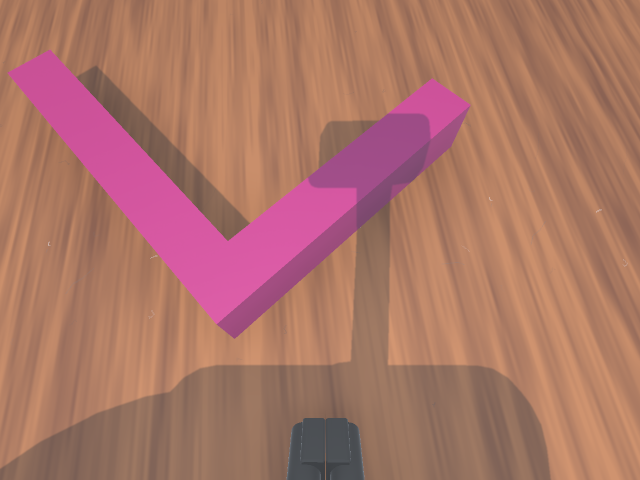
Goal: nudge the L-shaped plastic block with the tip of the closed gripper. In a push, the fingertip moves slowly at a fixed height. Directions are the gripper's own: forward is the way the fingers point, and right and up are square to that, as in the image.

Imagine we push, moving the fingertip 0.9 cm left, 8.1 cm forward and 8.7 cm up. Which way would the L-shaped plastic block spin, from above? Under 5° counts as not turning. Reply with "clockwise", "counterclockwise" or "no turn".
counterclockwise

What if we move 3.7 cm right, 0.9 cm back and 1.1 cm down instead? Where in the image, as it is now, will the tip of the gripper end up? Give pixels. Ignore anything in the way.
(432, 474)
